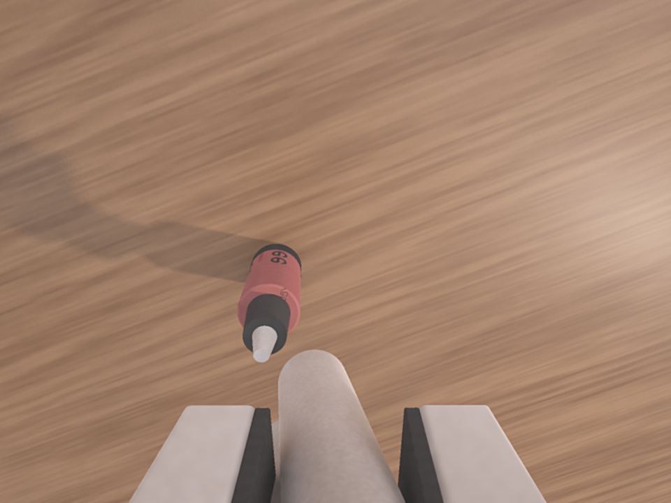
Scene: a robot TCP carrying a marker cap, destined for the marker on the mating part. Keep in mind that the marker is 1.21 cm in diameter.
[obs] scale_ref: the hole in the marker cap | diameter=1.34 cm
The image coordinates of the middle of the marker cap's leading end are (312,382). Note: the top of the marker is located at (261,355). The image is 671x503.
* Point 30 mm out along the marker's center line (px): (242,469)
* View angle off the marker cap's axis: 25°
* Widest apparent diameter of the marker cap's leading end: 70 px
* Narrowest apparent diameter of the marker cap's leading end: 65 px
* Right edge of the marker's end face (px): (269,355)
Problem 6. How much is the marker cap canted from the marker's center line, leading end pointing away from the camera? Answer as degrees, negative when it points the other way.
15
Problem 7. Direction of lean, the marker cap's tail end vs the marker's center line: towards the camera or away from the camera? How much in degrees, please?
15° towards
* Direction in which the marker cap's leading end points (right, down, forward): [-0.16, -0.08, 0.98]
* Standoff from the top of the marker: 4.5 mm
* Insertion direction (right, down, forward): [-0.08, -0.33, 0.94]
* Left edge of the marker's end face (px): (253,355)
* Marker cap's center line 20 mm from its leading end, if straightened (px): (315,457)
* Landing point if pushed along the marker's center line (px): (312,370)
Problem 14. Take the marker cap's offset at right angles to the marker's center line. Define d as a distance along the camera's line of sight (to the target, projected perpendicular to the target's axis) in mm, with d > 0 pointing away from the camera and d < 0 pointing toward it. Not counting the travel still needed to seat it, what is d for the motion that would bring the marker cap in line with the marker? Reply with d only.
-3.5
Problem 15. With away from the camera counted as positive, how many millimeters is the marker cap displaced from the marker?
3.5 mm
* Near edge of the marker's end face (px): (261,348)
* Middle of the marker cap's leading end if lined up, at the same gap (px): (259,367)
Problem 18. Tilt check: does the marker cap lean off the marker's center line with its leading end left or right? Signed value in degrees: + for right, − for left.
-3
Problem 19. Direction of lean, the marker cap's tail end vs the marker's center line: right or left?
Right
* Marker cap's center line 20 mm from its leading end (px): (324,431)
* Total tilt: 15°
